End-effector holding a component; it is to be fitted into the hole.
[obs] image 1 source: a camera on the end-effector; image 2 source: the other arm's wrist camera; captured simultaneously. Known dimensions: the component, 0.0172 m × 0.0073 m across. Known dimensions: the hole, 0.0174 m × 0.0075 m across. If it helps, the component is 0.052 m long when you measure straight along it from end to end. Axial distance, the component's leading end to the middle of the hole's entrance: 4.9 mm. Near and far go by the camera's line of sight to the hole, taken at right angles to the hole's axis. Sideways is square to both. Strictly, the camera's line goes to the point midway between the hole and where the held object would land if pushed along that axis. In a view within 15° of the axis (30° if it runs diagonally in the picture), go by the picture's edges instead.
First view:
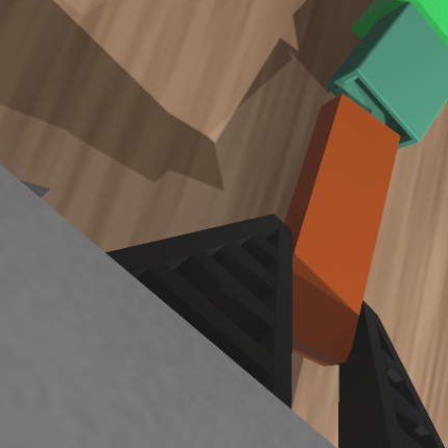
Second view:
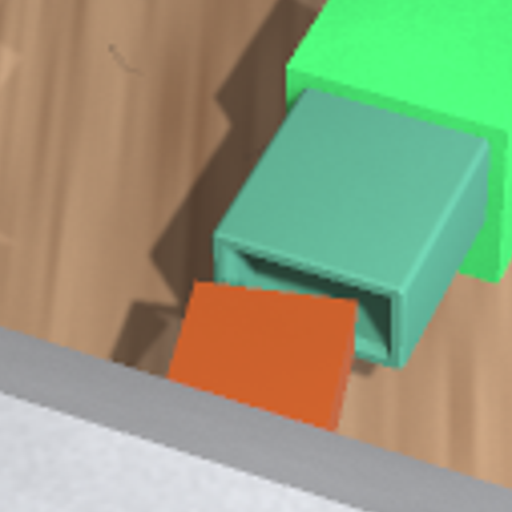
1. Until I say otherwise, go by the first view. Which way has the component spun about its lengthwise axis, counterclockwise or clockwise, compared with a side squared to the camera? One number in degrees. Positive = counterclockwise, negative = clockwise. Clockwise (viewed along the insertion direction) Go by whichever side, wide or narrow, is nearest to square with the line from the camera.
-32

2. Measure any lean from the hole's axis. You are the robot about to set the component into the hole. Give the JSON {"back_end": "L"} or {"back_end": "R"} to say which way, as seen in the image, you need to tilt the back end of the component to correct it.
{"back_end": "L"}

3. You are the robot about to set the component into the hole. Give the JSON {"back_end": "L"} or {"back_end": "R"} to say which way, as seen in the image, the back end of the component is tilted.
{"back_end": "R"}

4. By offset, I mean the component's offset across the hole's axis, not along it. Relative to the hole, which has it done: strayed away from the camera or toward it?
toward

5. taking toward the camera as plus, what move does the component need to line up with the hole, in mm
-2.1 mm
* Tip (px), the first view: (361, 121)
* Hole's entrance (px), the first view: (372, 113)
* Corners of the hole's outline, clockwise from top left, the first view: (337, 90), (356, 80), (406, 137), (386, 144)
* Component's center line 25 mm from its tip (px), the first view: (334, 218)
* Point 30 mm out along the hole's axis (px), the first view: (300, 211)
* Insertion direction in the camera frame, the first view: [0.52, -0.72, 0.45]
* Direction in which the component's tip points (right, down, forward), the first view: [0.25, -0.84, 0.49]
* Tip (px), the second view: (275, 319)
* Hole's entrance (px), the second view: (307, 303)
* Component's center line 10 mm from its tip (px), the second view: (260, 376)
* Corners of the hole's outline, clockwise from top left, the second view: (232, 255), (382, 301), (381, 351), (234, 305)
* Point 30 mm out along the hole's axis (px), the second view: (190, 500)
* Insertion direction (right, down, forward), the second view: [0.39, -0.77, 0.51]
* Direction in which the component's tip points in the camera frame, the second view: [0.14, -0.73, 0.67]
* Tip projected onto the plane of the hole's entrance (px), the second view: (293, 288)
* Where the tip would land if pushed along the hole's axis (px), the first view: (371, 106)
